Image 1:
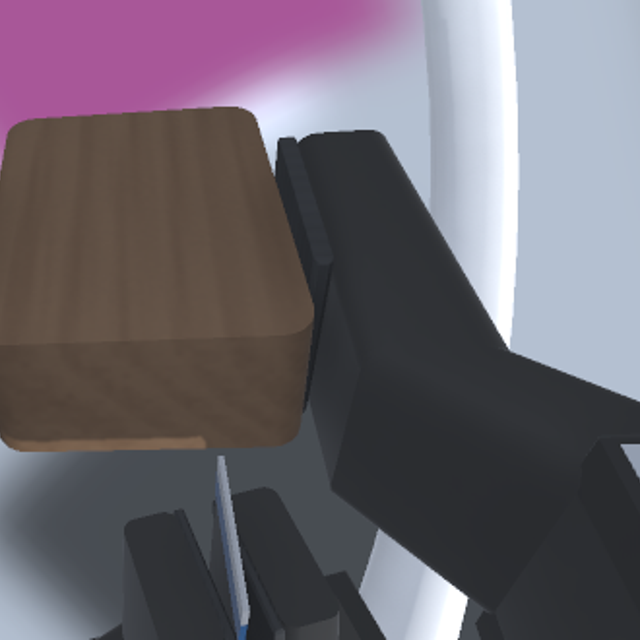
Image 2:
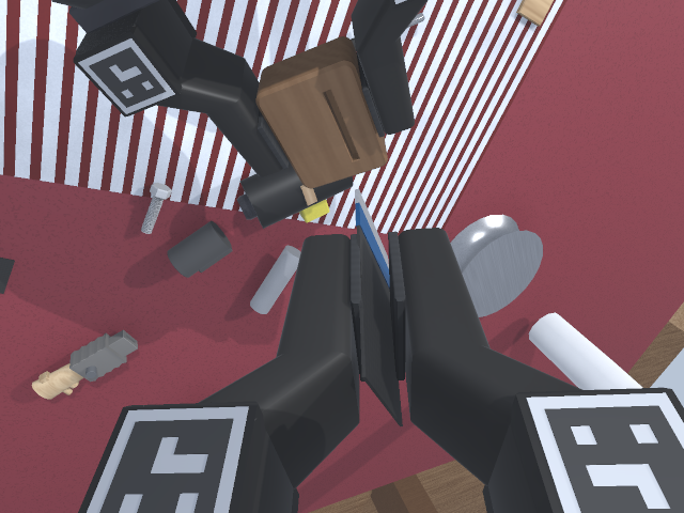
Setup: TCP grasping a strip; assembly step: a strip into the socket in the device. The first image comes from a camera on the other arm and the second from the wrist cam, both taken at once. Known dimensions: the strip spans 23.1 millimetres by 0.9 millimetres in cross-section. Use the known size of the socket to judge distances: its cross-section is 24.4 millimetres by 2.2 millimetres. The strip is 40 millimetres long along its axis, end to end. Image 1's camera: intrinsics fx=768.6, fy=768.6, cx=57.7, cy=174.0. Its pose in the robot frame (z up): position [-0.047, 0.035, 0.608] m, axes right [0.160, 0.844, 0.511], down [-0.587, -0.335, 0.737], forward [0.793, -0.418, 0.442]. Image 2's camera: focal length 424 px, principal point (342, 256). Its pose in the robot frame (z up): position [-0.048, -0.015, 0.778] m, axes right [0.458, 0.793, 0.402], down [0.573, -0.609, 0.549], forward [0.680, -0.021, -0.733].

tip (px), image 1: (232, 527)
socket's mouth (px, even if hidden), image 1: (187, 313)
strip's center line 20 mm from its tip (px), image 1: (224, 593)
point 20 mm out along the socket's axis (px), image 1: (188, 423)
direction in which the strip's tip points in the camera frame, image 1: [-0.07, -0.80, -0.59]
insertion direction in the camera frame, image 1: [-0.10, -0.81, -0.58]
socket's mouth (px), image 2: (342, 128)
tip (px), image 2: (372, 226)
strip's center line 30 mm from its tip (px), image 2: (381, 350)
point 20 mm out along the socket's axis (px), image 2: (344, 170)
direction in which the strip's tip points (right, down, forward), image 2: [0.00, -0.77, 0.63]
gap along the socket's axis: 0.0435 m
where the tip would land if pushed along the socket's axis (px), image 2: (361, 119)
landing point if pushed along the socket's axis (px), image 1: (242, 315)
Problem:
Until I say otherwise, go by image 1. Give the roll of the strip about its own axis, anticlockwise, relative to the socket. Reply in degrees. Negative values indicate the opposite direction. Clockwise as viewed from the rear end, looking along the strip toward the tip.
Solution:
-1
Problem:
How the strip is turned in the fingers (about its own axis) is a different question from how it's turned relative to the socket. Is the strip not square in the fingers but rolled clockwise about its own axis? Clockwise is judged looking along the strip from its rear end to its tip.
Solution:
no
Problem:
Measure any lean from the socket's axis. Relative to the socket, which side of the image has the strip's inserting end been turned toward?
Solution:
Right
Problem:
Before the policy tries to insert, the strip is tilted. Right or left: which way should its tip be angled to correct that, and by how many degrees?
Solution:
Left, 2 degrees
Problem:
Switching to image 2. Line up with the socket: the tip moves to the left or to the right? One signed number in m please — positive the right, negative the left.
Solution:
-0.0057
